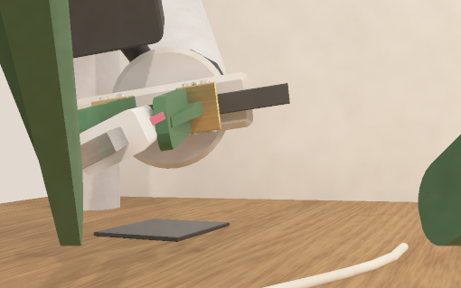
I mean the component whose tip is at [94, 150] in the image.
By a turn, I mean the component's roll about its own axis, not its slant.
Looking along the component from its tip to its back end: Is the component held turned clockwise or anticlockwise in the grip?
anticlockwise

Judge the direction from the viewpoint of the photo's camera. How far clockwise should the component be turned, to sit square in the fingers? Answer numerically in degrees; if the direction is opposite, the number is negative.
18

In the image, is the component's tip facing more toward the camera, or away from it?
toward

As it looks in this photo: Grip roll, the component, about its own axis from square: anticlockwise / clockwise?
anticlockwise

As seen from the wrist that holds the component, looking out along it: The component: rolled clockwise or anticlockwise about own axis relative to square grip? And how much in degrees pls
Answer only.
clockwise, 18°
